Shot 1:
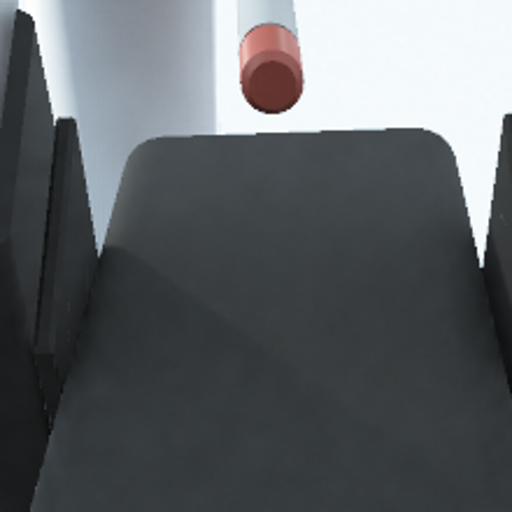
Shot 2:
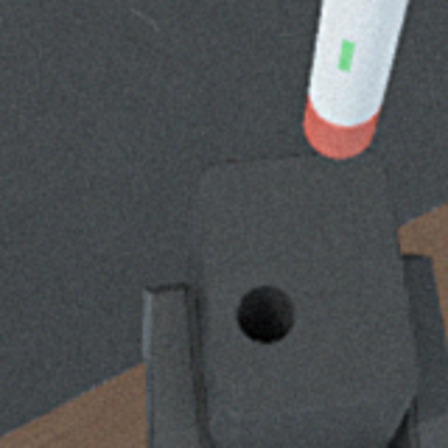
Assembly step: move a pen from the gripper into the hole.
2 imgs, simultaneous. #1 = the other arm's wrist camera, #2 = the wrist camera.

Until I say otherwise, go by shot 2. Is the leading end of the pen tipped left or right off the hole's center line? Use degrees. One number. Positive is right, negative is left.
1
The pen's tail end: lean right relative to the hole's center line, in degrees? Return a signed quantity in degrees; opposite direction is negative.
-1
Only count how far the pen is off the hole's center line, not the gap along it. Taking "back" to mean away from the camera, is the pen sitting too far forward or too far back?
too far back
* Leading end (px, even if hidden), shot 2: (338, 127)
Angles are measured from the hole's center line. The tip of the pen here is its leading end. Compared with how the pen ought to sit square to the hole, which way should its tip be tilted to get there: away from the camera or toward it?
Toward it
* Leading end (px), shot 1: (272, 85)
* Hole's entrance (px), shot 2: (266, 314)
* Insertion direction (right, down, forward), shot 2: [-0.16, 0.54, 0.82]
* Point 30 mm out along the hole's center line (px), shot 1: (236, 171)
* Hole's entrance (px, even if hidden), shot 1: (224, 289)
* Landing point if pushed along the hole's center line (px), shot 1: (260, 294)
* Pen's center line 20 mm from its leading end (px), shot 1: (267, 30)
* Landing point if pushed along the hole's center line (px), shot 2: (288, 308)
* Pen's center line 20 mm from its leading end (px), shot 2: (353, 57)
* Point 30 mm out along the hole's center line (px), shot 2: (285, 236)
